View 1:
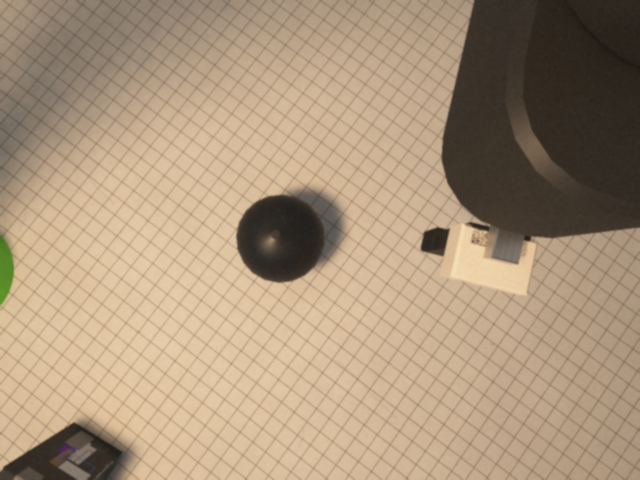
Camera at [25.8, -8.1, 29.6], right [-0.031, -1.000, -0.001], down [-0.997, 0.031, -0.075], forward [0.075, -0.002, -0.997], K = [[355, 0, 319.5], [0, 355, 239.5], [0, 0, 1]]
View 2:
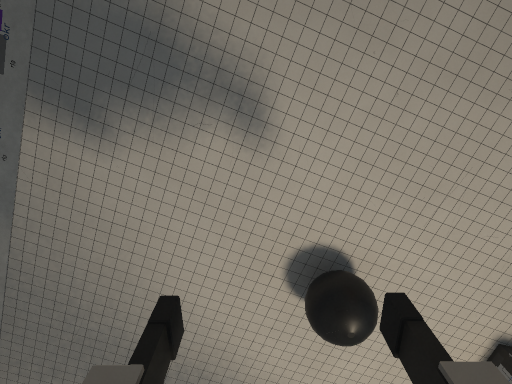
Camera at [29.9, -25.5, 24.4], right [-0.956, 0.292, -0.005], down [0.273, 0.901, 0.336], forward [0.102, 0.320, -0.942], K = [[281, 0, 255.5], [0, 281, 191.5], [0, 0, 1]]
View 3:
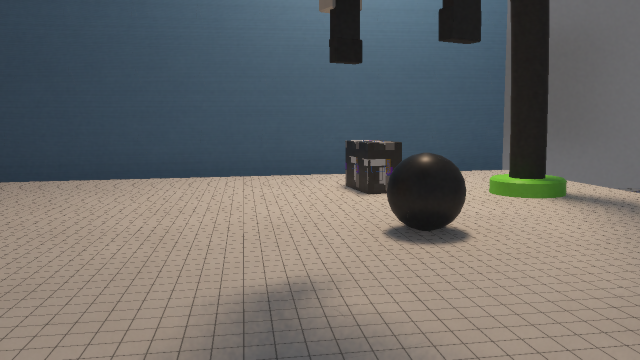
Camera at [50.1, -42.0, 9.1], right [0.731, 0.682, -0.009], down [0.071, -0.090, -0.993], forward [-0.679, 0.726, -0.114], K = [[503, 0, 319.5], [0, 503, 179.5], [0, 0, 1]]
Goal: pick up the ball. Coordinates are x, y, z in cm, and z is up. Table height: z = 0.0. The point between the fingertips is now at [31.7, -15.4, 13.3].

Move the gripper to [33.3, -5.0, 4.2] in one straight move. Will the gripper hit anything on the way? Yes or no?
Yes

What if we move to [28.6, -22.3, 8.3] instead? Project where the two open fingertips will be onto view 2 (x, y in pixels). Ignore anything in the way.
[208, 143] and [380, 140]

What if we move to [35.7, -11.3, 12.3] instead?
[150, 369] and [316, 367]

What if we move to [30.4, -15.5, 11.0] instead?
[212, 276] and [386, 274]

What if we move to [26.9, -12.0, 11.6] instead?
[289, 317] and [461, 315]

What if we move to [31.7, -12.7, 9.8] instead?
[211, 304] and [364, 302]

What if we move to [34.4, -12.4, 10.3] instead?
[173, 324] and [326, 322]

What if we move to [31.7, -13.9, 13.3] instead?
[193, 336] and [385, 334]
